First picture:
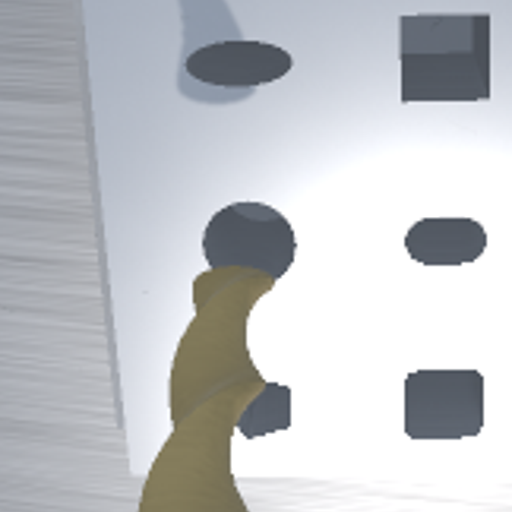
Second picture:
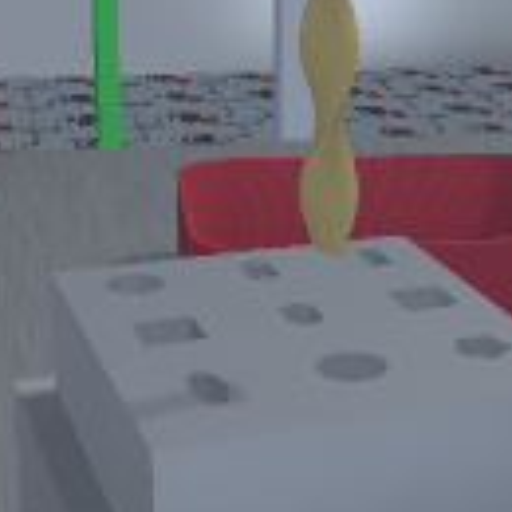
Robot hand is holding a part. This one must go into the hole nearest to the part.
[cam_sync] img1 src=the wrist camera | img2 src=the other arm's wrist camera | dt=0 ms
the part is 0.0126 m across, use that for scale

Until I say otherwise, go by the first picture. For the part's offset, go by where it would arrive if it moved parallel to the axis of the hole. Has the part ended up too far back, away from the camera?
No
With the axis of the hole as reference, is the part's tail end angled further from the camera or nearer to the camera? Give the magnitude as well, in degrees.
0°
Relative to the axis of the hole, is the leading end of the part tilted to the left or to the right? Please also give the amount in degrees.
Left, 1°
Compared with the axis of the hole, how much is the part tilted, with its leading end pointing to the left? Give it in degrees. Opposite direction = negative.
+1
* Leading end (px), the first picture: (234, 283)
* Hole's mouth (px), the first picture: (249, 245)
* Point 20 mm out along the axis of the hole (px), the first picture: (239, 294)
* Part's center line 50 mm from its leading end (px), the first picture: (205, 460)
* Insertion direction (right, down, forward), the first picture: [0.10, -0.35, 0.93]
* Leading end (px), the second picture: (328, 246)
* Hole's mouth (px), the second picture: (352, 366)
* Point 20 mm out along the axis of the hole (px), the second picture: (353, 282)
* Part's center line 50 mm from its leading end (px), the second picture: (329, 16)
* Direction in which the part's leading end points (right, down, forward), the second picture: [-0.04, 0.96, 0.26]
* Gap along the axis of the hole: 28.7 mm
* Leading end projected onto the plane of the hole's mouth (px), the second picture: (326, 369)
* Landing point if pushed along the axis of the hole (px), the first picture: (249, 213)
